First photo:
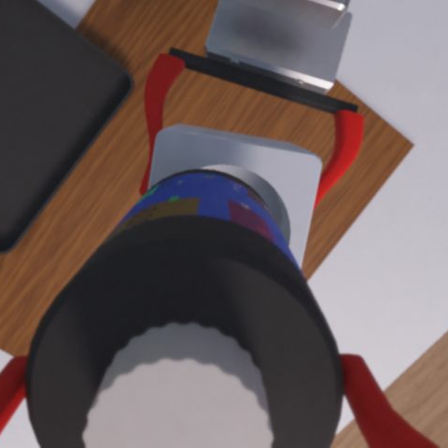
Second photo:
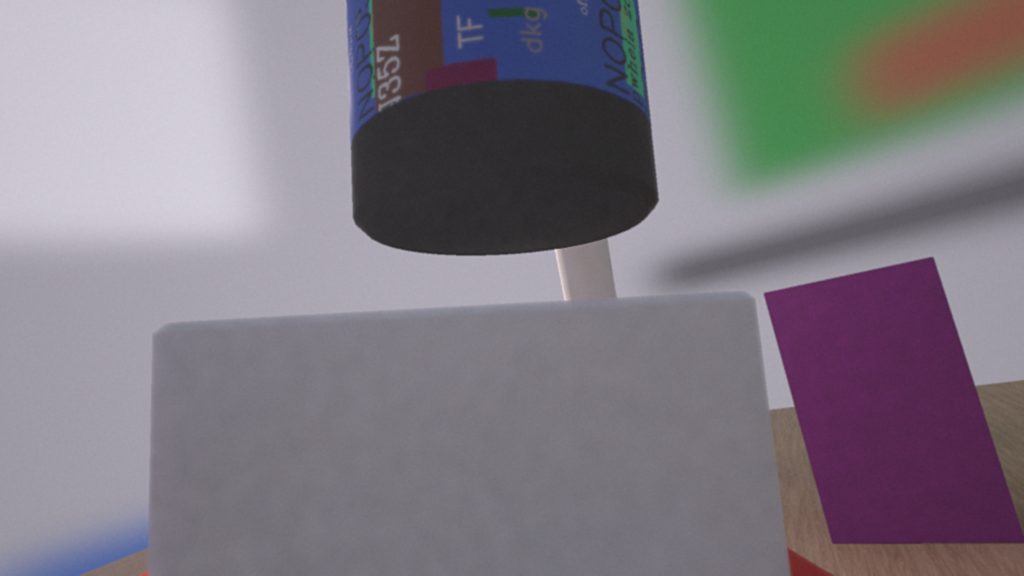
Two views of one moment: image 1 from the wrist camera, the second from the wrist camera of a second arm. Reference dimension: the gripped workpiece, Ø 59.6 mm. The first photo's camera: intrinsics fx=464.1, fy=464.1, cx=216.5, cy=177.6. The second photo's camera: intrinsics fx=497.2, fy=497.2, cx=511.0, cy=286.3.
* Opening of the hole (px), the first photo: (221, 233)
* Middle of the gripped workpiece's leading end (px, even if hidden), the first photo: (201, 242)
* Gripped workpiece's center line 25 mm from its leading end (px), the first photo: (199, 262)
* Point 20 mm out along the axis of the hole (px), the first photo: (222, 246)
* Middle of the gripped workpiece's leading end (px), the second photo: (507, 229)
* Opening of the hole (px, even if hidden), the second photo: (472, 324)
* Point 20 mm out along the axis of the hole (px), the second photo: (466, 224)
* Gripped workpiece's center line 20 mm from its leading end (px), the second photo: (501, 134)
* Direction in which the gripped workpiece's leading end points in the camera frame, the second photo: [0.07, 0.99, -0.12]
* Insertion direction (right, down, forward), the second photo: [0.07, 0.99, -0.12]
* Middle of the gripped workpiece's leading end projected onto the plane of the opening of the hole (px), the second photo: (513, 321)
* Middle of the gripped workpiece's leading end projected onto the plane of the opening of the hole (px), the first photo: (203, 230)

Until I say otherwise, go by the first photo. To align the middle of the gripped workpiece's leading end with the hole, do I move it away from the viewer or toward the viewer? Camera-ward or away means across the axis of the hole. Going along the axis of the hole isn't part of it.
Away

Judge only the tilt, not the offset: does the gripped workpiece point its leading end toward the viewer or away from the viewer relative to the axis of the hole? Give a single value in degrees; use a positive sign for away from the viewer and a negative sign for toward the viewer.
0

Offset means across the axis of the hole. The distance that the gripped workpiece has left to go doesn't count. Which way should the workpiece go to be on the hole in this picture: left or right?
right

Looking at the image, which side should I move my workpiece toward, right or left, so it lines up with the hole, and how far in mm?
Right, 8 mm

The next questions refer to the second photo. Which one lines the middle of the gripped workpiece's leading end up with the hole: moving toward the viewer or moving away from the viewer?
Toward

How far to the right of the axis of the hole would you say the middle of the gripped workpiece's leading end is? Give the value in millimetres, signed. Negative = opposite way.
8
